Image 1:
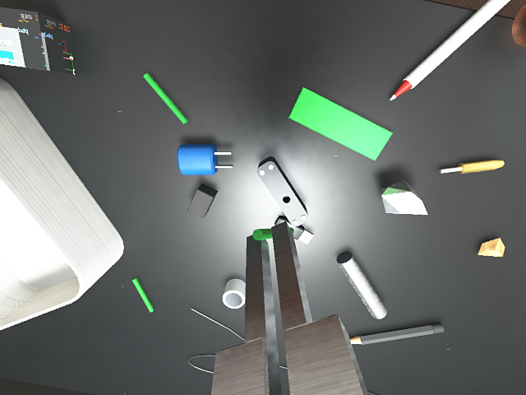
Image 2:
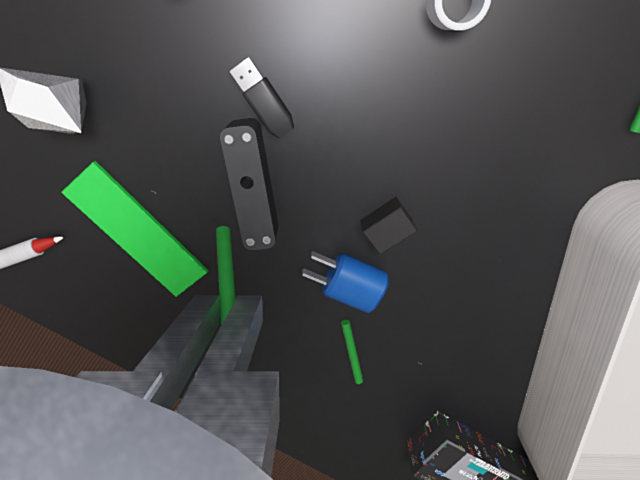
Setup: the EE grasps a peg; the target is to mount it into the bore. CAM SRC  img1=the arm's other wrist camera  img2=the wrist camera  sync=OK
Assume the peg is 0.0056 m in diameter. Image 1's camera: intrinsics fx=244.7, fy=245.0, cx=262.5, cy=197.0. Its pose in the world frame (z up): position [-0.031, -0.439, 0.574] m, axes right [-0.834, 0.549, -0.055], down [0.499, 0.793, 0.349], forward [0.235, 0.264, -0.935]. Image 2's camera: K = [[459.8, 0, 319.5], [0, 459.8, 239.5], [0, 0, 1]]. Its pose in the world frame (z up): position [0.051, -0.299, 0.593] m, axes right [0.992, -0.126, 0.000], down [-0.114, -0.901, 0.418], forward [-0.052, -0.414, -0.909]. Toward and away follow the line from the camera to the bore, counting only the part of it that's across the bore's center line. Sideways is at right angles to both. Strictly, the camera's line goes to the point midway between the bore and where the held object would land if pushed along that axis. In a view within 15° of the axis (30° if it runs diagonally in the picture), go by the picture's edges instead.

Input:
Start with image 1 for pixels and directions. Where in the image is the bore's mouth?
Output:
[286, 199]
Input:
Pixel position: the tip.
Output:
[290, 231]
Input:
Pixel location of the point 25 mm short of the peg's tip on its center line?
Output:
[276, 232]
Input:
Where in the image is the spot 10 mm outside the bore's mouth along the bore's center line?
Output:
[286, 203]
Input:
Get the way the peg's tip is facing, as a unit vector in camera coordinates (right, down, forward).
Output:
[0.43, 0.09, 0.90]
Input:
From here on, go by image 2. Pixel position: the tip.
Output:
[223, 230]
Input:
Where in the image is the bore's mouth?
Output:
[246, 182]
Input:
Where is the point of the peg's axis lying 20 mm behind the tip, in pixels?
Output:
[225, 273]
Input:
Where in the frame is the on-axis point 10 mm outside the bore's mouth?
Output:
[243, 188]
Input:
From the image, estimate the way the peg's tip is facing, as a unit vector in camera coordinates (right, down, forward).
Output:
[-0.17, -0.83, 0.54]
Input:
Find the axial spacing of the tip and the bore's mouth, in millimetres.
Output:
61.8 mm
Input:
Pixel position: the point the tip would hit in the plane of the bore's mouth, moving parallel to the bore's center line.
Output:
[245, 183]
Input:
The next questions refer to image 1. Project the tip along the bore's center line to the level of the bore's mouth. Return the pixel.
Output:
[287, 199]
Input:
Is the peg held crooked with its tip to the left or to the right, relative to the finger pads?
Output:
Right
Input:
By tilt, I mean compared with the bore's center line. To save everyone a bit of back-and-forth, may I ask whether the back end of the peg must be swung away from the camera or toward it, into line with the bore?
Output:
Away
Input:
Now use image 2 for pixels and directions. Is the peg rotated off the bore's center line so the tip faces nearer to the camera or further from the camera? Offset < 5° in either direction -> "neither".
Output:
Nearer
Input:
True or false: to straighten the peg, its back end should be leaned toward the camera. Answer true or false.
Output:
true
